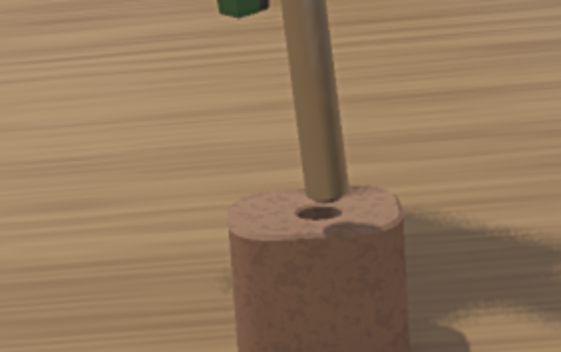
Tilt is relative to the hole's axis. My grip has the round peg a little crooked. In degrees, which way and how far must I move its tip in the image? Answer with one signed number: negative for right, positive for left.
3°
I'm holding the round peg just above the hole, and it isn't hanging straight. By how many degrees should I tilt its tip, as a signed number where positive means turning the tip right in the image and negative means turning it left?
-3°
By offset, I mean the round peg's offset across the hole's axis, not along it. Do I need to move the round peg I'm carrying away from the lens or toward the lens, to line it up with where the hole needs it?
I need to move it away from the lens.
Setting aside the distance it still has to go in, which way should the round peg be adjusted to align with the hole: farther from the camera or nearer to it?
Farther
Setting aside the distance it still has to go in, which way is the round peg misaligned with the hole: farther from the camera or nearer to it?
Nearer
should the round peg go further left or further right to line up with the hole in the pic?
further left
